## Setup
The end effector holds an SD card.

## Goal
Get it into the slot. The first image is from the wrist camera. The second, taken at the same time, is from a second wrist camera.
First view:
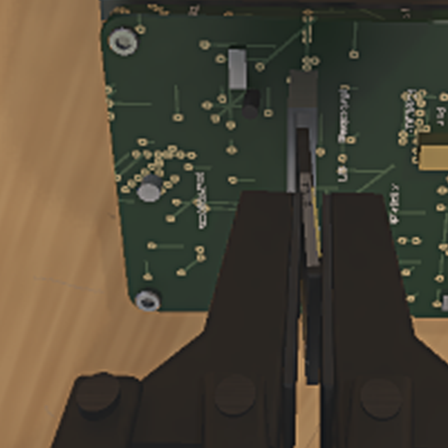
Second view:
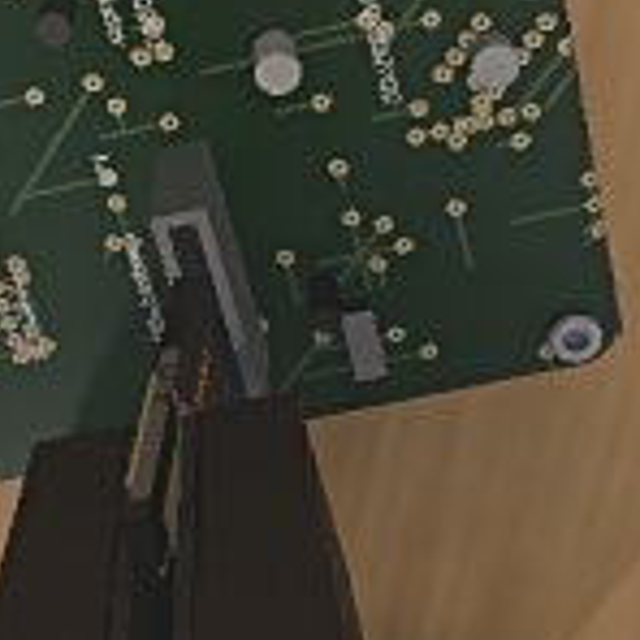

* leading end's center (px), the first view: (301, 177)
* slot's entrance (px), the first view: (301, 166)
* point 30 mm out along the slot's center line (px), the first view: (296, 290)
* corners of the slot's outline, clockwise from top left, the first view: (294, 113), (309, 113), (308, 216), (293, 216)
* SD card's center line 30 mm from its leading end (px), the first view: (313, 321)
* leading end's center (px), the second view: (215, 379)
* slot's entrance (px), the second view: (212, 327)
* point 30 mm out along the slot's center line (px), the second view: (212, 560)
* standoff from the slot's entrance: 6 mm
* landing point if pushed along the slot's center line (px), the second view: (215, 342)
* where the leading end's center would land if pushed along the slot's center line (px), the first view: (302, 158)

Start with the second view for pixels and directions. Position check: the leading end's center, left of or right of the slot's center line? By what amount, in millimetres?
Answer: 0 mm

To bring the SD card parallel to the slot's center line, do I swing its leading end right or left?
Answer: left

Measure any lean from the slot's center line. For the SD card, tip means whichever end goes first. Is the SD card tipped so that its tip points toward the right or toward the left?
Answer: Its tip points toward the right.

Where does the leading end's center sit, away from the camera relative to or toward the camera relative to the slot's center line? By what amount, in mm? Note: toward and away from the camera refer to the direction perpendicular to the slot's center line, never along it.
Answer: away, 2 mm

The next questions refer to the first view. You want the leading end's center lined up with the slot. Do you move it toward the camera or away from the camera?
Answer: away

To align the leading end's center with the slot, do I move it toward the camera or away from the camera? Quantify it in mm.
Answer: away, 2 mm
